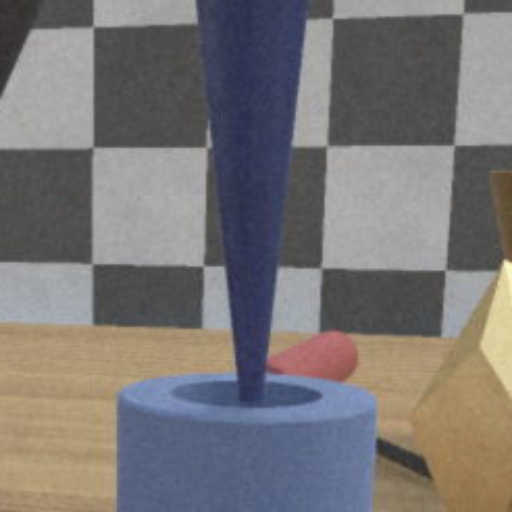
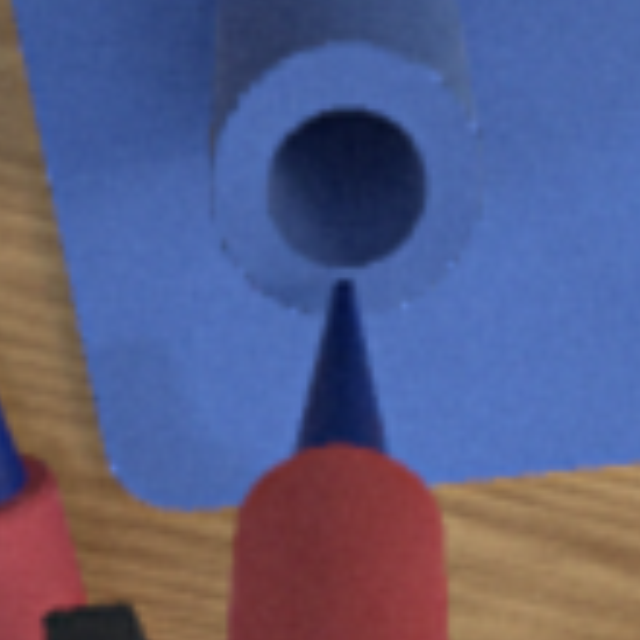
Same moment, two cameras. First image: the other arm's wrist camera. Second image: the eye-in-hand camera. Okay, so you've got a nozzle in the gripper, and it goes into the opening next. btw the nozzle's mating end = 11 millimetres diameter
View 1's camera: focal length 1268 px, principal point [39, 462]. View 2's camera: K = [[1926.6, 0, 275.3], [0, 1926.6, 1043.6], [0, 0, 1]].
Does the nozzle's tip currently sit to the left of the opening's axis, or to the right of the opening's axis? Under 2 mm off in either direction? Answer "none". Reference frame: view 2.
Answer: none
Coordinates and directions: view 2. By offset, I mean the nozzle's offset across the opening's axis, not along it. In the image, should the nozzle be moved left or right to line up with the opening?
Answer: Right
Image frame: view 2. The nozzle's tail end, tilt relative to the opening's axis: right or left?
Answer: left
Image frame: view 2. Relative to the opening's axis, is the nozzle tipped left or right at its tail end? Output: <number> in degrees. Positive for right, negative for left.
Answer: -2
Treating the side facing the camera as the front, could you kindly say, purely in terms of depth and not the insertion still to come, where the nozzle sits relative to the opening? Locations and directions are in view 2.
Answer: Behind it
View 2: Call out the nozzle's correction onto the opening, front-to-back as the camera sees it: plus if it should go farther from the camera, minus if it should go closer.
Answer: -9.3 mm
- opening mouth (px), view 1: [245, 393]
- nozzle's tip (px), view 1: [251, 400]
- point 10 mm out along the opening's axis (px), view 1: [248, 296]
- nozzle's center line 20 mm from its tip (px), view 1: [251, 189]
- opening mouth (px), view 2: [346, 190]
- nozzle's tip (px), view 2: [343, 288]
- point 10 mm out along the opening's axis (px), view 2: [349, 238]
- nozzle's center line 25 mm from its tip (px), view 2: [341, 427]
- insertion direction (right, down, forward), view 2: [0.00, -0.74, 0.67]
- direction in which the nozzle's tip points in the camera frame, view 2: [0.03, -0.76, 0.65]
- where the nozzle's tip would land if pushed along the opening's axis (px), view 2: [343, 283]
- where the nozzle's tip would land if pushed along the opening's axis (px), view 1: [250, 410]
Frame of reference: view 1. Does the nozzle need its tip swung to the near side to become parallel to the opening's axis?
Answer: yes
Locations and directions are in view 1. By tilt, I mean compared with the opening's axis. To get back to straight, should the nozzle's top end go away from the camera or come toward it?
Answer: Away
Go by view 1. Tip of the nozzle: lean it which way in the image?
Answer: Left
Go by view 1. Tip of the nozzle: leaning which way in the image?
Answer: Right
